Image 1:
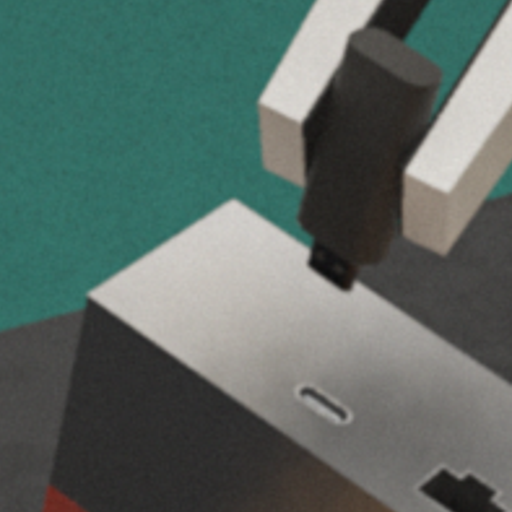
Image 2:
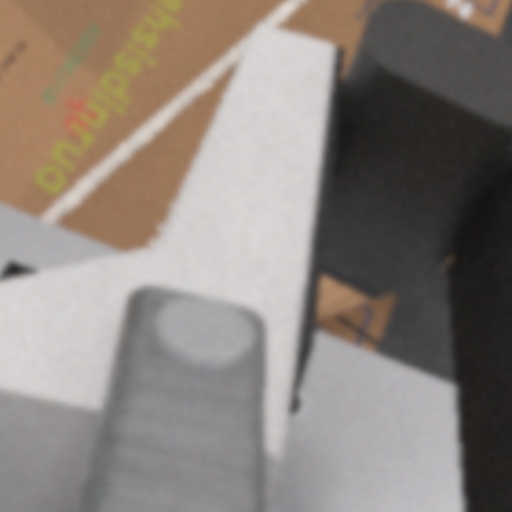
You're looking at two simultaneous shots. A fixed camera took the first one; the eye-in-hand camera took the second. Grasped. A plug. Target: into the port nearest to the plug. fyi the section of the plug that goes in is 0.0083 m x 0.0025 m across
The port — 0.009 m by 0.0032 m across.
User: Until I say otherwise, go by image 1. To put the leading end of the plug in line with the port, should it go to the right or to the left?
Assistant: right
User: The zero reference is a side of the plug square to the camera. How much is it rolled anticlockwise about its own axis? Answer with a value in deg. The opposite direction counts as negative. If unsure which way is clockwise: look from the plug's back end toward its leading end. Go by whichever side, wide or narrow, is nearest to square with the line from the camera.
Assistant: -30
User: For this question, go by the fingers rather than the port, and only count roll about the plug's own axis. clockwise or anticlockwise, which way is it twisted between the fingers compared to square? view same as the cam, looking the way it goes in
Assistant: clockwise
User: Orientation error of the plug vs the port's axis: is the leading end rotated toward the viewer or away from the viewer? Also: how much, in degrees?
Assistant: 4 deg toward
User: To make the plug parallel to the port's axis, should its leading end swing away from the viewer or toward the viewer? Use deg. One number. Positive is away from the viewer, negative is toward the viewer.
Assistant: 4
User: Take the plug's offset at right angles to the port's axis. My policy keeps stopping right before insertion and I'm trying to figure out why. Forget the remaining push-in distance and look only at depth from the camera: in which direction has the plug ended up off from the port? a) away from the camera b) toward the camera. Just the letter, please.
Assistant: b
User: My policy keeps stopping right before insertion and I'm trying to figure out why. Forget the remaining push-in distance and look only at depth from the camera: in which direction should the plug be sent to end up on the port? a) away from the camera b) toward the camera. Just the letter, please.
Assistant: a
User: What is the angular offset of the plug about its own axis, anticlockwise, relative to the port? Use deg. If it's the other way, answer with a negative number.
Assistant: -4
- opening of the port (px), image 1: (323, 404)
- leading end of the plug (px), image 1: (329, 277)
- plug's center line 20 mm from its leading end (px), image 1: (363, 163)
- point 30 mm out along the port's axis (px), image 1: (370, 253)
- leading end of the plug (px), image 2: (347, 276)
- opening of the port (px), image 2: (263, 392)
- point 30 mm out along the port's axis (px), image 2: (312, 264)
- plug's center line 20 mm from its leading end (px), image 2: (398, 177)
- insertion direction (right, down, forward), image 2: [-0.24, 0.57, 0.79]
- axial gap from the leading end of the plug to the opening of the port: 24.9 mm
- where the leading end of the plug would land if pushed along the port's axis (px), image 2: (302, 379)
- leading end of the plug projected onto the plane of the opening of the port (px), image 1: (292, 401)
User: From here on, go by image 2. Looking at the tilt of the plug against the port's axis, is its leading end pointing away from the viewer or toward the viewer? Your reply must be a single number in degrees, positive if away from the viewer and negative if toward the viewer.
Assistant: 3
